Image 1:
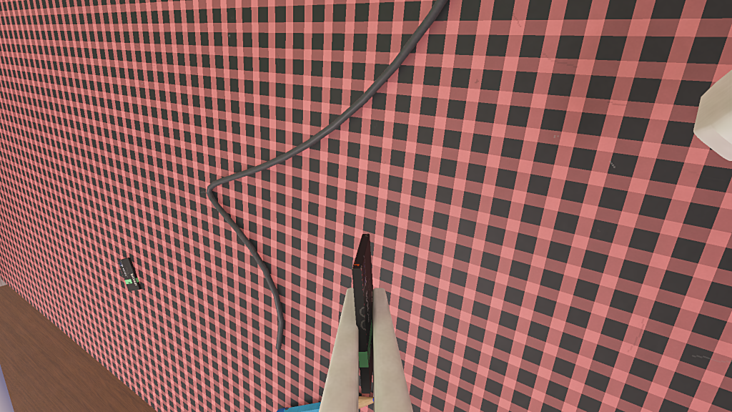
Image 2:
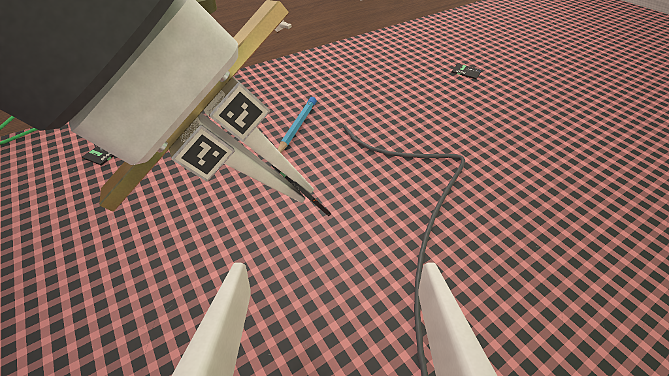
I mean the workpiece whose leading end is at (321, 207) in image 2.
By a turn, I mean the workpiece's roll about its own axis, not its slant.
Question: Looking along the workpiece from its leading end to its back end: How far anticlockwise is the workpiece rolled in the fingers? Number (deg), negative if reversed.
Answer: -5
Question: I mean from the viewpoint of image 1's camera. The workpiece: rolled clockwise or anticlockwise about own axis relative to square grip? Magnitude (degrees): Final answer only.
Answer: clockwise, 5°
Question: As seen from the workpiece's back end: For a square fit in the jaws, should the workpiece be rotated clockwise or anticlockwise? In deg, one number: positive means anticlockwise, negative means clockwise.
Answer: -5
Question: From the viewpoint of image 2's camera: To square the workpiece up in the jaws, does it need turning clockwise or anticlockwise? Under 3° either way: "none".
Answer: anticlockwise
